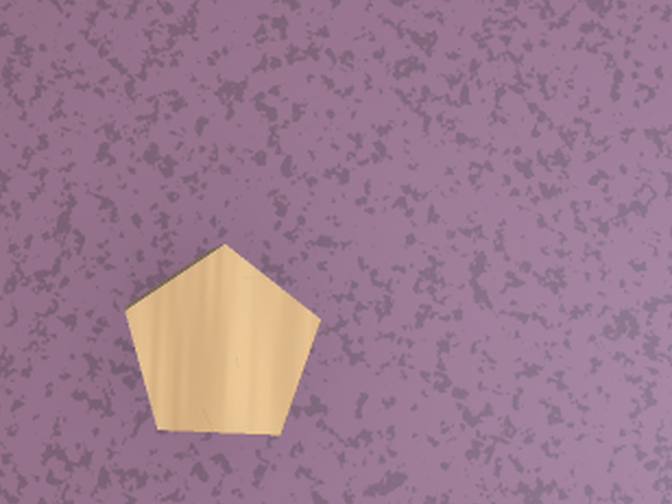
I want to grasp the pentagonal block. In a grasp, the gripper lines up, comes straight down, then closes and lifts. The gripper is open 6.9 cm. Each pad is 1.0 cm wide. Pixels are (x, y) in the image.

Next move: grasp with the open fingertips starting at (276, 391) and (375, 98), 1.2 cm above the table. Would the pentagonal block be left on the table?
Yes.
